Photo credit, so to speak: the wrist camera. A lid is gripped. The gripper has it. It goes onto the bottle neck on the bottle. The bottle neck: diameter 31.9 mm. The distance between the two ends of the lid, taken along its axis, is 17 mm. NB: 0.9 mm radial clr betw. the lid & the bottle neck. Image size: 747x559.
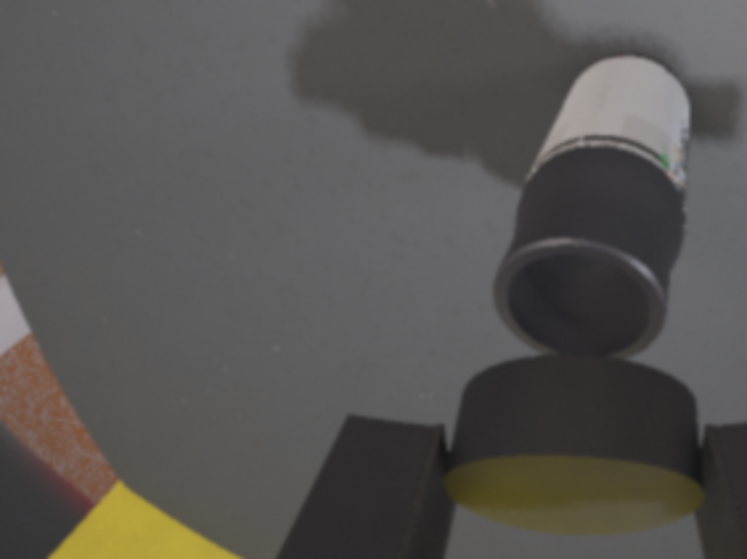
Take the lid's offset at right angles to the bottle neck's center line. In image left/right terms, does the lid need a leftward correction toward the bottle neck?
Yes
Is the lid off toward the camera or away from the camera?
away from the camera
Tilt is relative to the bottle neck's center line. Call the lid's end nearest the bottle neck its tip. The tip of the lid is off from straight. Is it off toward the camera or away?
toward
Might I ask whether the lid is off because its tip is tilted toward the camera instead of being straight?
Yes
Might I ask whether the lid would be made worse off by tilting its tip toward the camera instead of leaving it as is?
Yes
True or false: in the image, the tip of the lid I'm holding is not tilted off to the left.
False
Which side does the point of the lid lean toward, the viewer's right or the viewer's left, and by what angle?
The viewer's left, 8°
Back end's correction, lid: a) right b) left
b
